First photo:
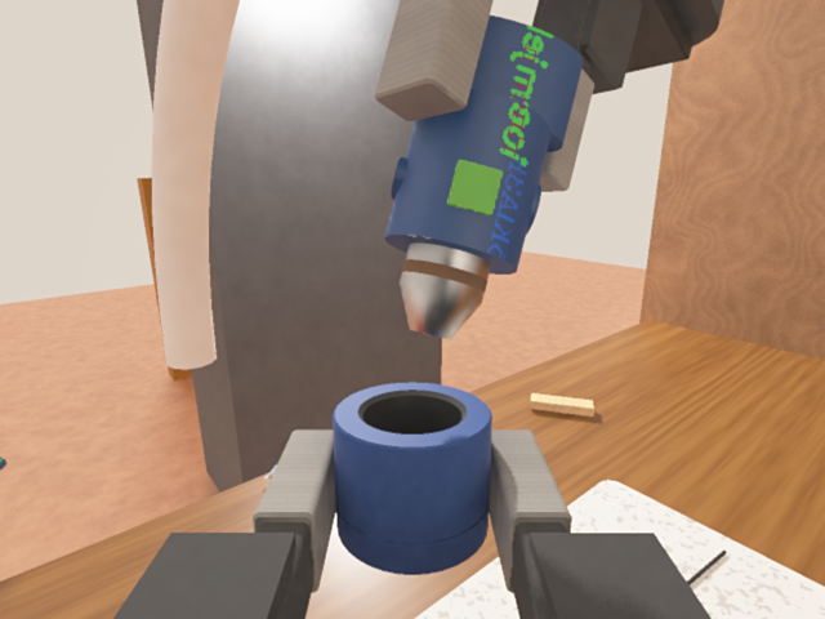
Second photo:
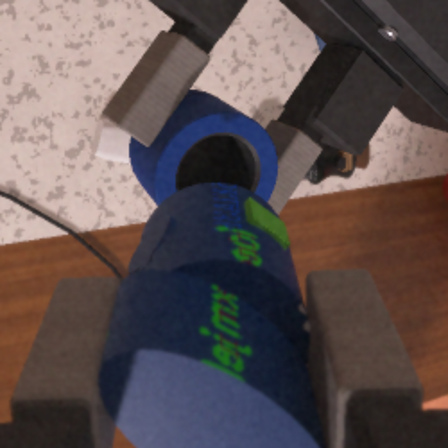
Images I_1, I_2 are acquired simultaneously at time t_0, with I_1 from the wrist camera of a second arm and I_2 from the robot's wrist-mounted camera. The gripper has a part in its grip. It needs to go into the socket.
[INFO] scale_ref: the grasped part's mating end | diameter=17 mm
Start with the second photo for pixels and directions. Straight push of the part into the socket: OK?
Not yet. Tilt the part's back end 20 deg to the right, pivoting on its tip. Shift the part 6.6 mm to the right and 2.5 mm toward the top of the picture. Then push it straight in.
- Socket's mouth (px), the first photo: (412, 409)
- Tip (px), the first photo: (429, 334)
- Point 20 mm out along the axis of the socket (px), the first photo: (412, 307)
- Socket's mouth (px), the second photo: (219, 176)
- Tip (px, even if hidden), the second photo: (212, 213)
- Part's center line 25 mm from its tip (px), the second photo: (214, 276)
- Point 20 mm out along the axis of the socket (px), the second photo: (255, 209)
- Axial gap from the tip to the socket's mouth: 13.3 mm
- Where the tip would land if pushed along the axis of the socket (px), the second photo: (191, 190)
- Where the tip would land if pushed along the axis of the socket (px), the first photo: (429, 397)
